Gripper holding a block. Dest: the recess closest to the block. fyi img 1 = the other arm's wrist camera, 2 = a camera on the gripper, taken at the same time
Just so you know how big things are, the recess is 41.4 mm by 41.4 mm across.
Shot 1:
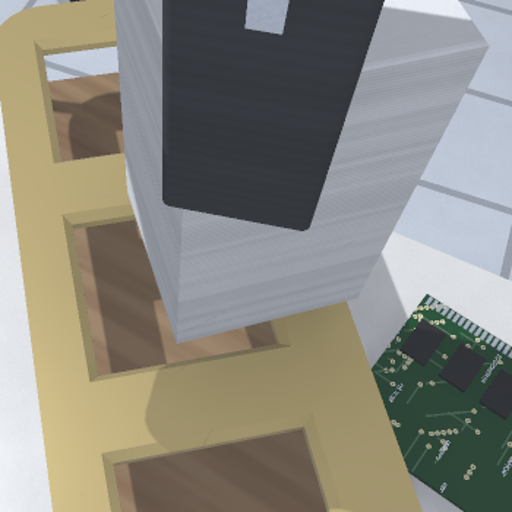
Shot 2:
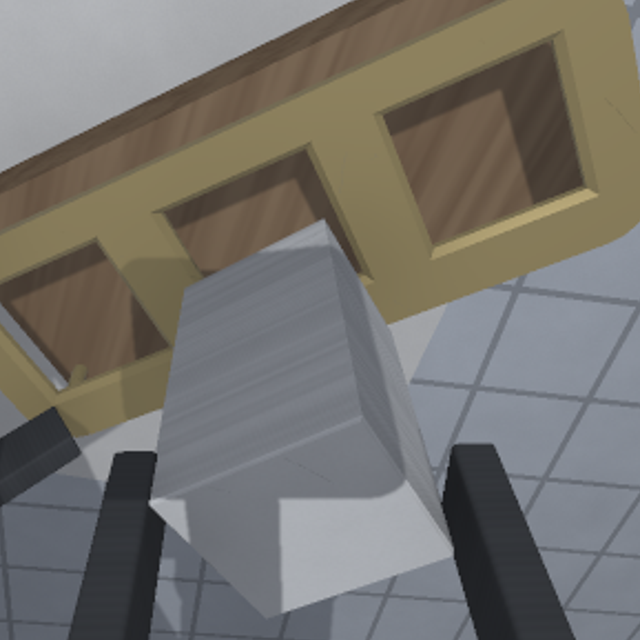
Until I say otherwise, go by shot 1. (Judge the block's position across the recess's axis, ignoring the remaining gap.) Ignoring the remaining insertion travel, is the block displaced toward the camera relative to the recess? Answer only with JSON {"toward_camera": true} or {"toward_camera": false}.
{"toward_camera": false}
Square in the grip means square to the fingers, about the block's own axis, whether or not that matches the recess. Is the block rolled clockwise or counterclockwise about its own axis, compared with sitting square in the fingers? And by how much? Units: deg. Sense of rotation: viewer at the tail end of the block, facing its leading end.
counterclockwise, 29°
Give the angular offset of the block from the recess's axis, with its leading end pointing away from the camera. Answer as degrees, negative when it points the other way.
0
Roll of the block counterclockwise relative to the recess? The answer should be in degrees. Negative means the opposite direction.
+5
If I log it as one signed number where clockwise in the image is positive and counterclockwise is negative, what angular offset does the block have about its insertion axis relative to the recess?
-5°
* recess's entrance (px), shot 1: (171, 277)
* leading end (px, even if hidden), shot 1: (237, 244)
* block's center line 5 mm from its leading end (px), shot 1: (240, 231)
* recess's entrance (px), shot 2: (266, 248)
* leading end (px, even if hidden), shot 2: (290, 309)
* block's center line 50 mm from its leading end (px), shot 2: (302, 459)
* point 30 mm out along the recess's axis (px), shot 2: (267, 316)
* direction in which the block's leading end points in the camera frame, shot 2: [-0.01, -0.51, 0.86]
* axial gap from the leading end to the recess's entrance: 9.0 mm
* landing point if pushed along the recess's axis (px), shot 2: (289, 290)
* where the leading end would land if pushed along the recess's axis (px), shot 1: (234, 266)
